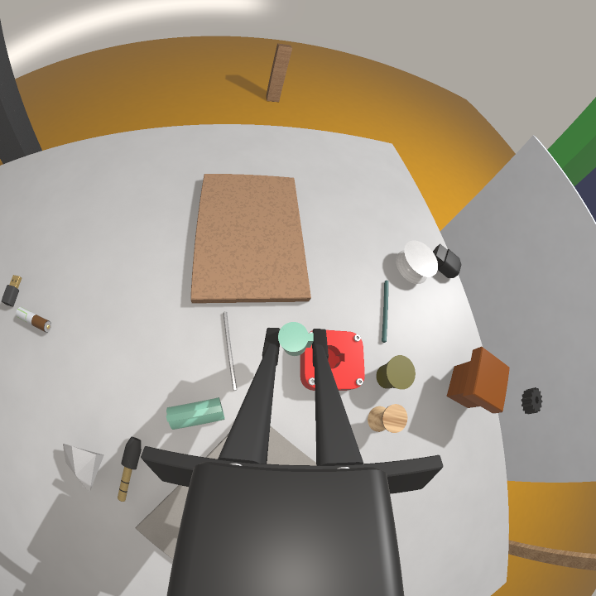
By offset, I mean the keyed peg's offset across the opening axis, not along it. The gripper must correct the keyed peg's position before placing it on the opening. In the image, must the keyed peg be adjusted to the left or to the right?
To the right

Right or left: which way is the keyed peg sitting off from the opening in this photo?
left

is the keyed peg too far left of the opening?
yes

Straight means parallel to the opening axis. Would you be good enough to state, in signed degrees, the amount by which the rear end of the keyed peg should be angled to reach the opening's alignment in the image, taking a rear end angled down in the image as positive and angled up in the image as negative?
-8.6°

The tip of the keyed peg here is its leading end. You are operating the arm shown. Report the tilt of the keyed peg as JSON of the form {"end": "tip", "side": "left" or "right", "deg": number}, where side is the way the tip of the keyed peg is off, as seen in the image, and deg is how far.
{"end": "tip", "side": "right", "deg": 13.0}

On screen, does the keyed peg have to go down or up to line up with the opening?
Down

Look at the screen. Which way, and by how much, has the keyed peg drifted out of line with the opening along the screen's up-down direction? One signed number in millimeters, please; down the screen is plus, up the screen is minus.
-3.9 mm
